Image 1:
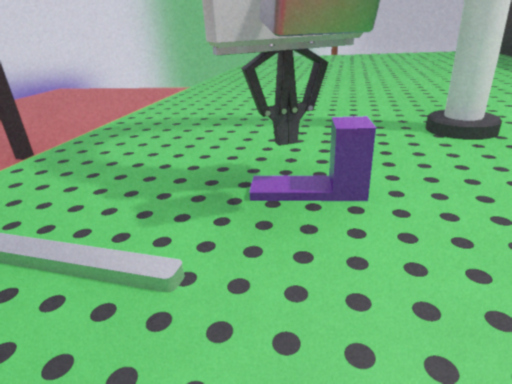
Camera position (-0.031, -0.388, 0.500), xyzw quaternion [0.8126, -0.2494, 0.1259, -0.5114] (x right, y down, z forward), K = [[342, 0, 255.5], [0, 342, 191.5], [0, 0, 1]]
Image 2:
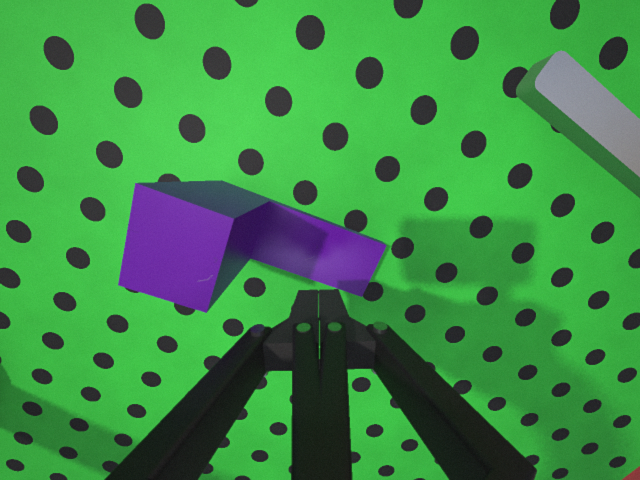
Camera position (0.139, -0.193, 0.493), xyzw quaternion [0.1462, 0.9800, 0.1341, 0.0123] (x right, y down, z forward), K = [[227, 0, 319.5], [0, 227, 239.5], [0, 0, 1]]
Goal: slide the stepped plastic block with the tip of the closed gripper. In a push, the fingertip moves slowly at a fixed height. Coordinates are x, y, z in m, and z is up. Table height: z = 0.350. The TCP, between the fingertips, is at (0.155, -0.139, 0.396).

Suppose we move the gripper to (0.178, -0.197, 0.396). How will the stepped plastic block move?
It slides, and turns counterclockwise by about 25° (seen from above).
